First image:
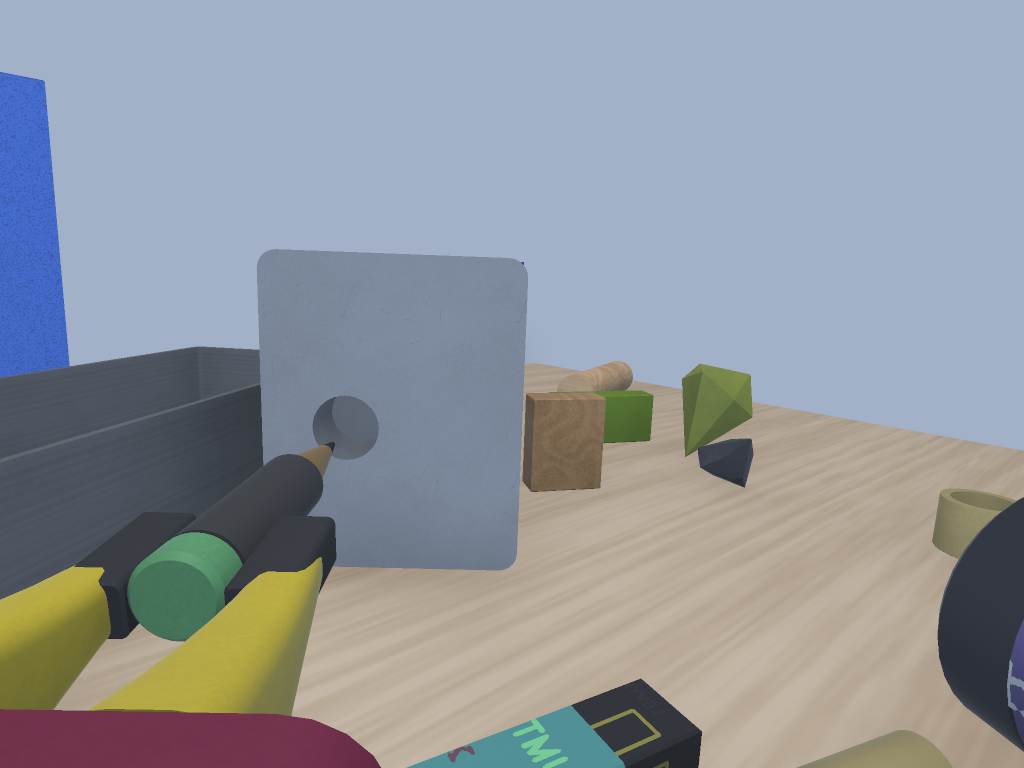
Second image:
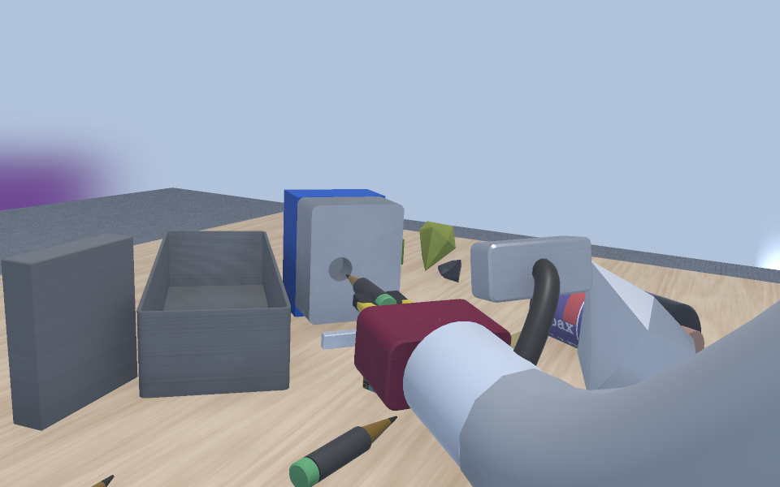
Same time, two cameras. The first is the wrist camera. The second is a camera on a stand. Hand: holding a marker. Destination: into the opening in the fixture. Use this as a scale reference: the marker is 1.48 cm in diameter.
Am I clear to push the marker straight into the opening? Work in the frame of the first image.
Yes. It's lined up and straight, so guide it straight in.
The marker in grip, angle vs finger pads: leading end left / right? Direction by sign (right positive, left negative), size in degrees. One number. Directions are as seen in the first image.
+0.2
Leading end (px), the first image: (332, 444)
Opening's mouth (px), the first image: (345, 428)
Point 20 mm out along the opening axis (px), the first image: (328, 445)
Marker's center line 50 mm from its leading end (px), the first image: (266, 508)
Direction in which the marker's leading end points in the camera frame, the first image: [-0.02, -0.17, 0.99]
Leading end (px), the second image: (346, 275)
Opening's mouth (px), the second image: (340, 269)
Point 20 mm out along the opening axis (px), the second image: (348, 275)
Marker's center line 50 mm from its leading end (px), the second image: (369, 292)
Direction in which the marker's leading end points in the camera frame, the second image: [-0.39, -0.22, 0.89]
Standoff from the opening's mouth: 15.7 mm
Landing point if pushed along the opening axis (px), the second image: (340, 270)
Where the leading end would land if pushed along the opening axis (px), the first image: (346, 430)
